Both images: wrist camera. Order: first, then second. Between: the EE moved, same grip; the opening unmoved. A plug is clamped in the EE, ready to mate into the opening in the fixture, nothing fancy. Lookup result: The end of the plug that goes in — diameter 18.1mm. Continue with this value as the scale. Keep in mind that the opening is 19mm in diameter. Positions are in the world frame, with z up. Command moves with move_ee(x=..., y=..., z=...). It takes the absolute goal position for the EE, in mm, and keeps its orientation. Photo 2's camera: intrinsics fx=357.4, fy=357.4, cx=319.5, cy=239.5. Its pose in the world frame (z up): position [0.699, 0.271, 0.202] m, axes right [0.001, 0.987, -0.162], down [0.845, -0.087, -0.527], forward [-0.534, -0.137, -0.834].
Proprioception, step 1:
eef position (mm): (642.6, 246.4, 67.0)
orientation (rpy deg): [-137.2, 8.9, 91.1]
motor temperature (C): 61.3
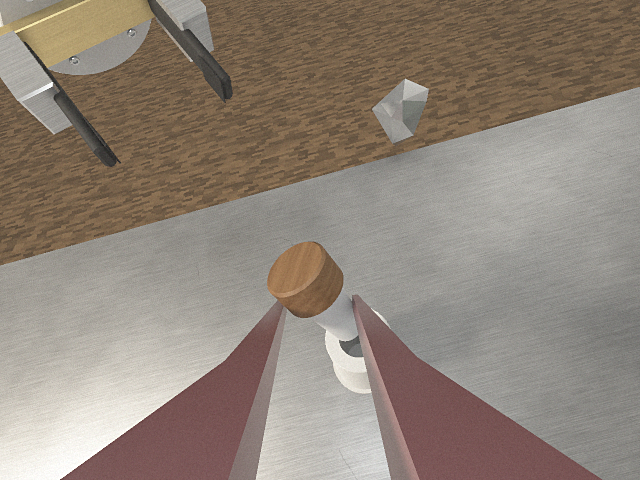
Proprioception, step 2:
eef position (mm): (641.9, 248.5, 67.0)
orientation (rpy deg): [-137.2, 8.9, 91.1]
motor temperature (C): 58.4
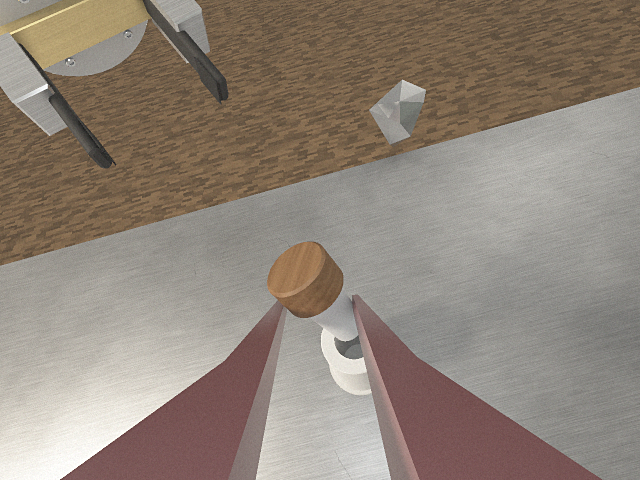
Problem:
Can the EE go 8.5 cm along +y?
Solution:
move_ee(x=641.9, y=333.5, z=67.0)

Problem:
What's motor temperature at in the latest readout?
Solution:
58.4 C

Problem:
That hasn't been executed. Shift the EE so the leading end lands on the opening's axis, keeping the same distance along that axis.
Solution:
move_ee(x=641.2, y=249.0, z=67.0)
